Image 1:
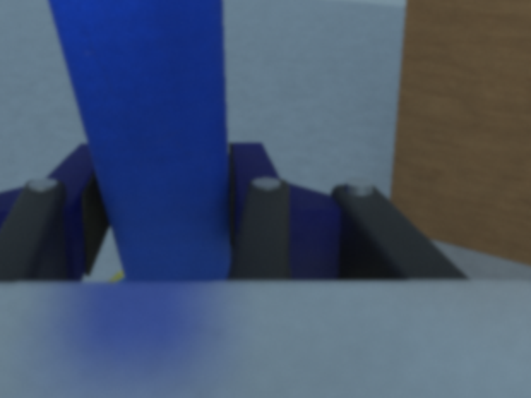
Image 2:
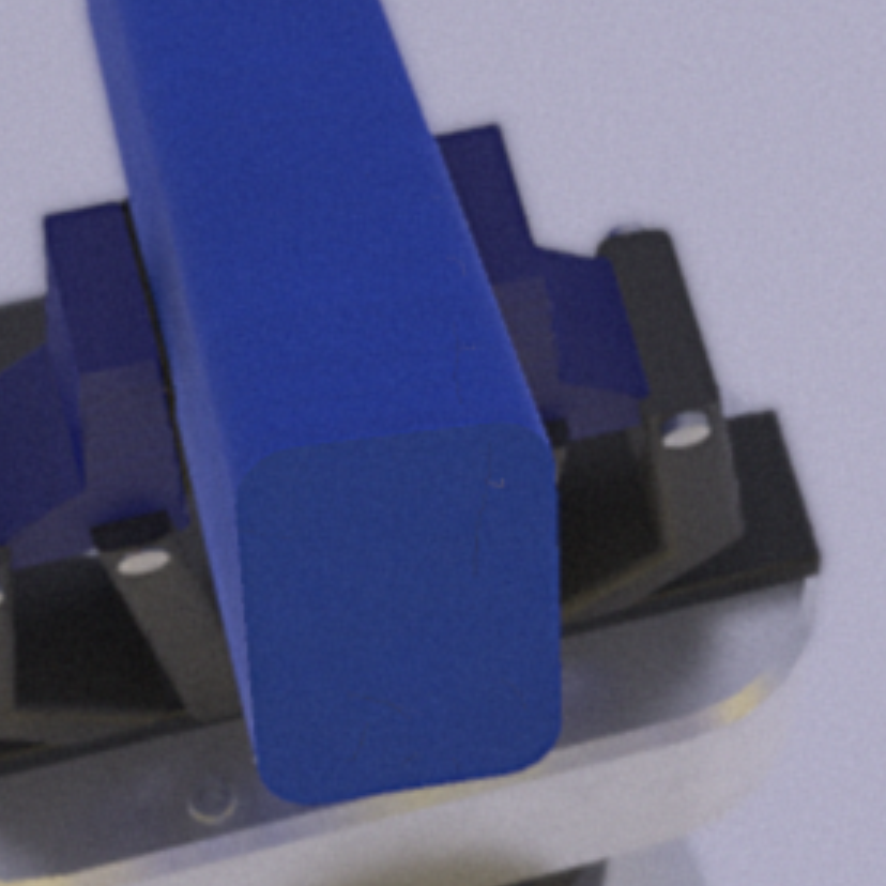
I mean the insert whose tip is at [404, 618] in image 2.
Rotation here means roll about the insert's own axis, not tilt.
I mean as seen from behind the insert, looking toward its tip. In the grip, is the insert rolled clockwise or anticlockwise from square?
anticlockwise
